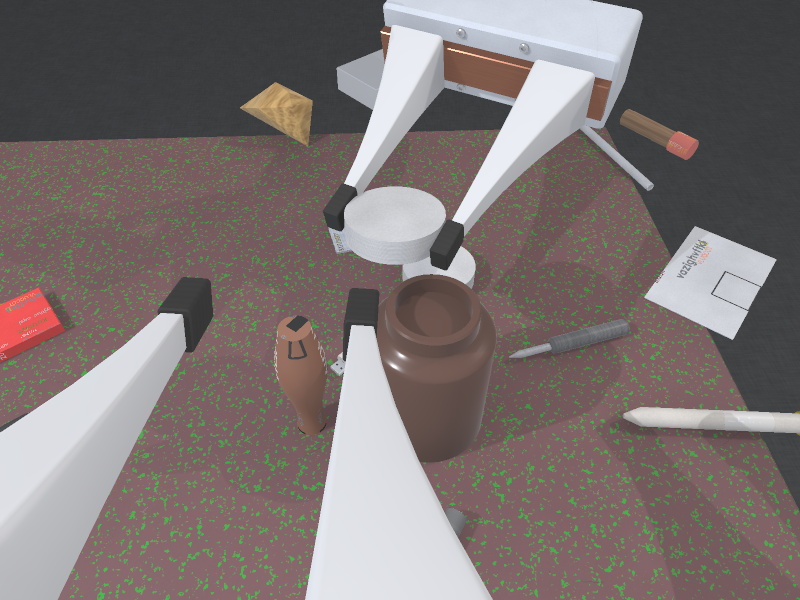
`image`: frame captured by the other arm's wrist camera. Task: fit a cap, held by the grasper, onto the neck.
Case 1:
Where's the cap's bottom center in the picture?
(394, 235)

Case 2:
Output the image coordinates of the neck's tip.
(433, 306)

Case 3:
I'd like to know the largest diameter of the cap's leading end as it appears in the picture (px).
99 px

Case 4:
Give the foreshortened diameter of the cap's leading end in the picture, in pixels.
56 px

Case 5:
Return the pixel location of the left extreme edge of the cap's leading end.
(345, 233)

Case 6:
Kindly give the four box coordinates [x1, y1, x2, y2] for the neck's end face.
[387, 274, 479, 342]

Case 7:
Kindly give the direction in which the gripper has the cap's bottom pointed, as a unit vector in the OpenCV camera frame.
[0.00, 0.76, 0.65]

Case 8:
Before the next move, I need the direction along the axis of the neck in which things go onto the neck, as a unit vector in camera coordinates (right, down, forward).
[0.00, 0.68, 0.73]

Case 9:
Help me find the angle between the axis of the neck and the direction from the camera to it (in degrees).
42.2°

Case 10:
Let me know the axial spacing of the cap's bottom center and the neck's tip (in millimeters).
9.0 mm

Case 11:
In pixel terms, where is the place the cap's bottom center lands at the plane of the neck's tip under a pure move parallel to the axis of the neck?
(394, 249)

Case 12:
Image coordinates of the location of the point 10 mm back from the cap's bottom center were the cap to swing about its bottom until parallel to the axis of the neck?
(394, 218)

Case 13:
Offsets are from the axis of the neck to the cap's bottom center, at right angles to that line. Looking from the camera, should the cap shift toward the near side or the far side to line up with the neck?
Near side

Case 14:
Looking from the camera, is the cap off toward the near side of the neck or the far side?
Far side

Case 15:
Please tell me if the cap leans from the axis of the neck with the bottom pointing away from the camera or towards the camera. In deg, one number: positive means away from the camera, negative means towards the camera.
-6.5

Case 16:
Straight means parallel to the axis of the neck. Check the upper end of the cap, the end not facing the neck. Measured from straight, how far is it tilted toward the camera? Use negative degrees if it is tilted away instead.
-6.5°

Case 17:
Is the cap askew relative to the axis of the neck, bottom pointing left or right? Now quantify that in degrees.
Right, 0.1°
